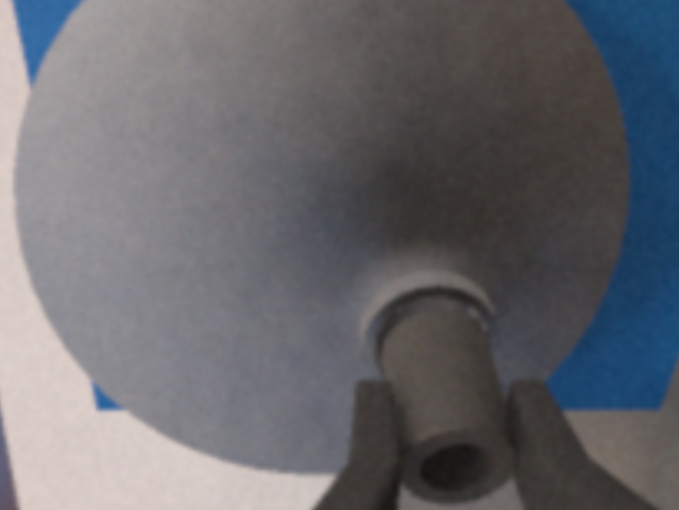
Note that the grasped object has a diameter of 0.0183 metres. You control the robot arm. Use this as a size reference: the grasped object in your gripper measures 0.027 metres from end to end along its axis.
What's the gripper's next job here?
Tilt the grasped object's back end 2° to the right and 8° nearer to the camera, pivoting on its leading end. Shift the grasped object 0.6 mm to the left and 1.6 mm further from the camera. Then slide it straight in.
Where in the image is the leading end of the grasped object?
(435, 351)
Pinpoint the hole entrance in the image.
(430, 347)
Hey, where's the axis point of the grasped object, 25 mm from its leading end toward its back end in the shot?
(455, 459)
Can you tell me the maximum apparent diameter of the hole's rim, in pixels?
108 px
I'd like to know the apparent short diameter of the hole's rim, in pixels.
89 px
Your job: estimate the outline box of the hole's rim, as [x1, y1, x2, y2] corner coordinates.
[377, 300, 484, 390]
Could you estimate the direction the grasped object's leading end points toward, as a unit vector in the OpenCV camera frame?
[0.00, -0.72, 0.69]
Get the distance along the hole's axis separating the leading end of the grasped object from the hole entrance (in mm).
3.9 mm
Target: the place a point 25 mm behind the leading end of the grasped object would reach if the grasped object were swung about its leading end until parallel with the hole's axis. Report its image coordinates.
(457, 443)
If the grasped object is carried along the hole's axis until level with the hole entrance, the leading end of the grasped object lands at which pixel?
(432, 339)
